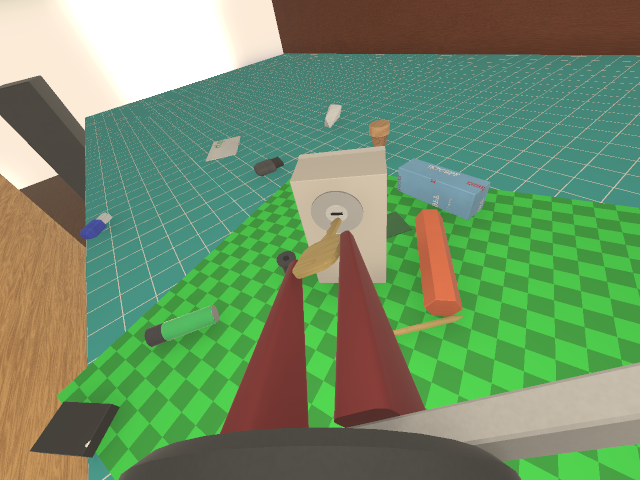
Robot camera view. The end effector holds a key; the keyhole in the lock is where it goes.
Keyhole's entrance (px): (336, 213)
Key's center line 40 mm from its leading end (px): (315, 262)
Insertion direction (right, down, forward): [0.13, -0.70, 0.70]
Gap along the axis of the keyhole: 4.5 mm
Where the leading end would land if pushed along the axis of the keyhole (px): (337, 214)
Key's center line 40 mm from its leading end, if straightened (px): (329, 276)

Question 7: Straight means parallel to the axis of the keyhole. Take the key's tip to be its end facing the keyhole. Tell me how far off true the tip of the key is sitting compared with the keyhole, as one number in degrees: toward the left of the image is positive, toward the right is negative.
-10°

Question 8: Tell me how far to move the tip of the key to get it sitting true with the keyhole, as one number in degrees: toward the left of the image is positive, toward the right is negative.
10°

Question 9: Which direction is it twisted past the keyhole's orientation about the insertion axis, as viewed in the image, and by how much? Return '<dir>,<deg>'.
counterclockwise,28

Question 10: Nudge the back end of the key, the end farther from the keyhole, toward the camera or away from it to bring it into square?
Away from it
